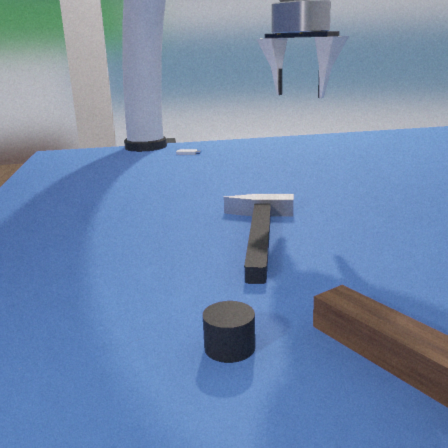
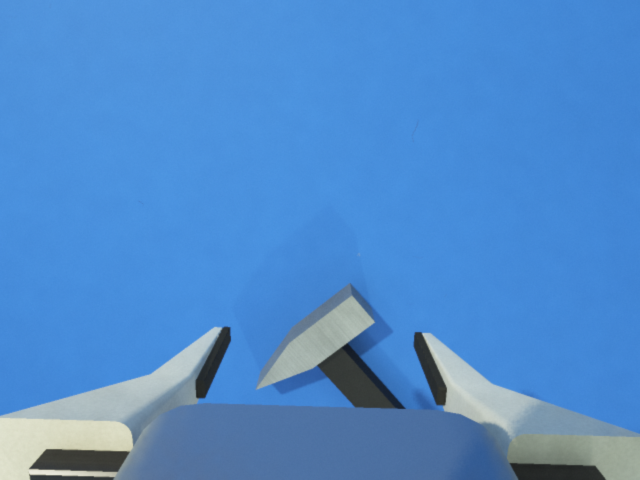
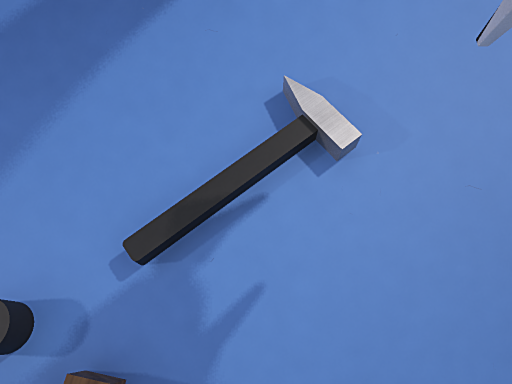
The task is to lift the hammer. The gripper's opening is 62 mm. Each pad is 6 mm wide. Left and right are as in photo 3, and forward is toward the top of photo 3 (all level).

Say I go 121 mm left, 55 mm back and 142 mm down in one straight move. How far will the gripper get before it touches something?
About 172 mm
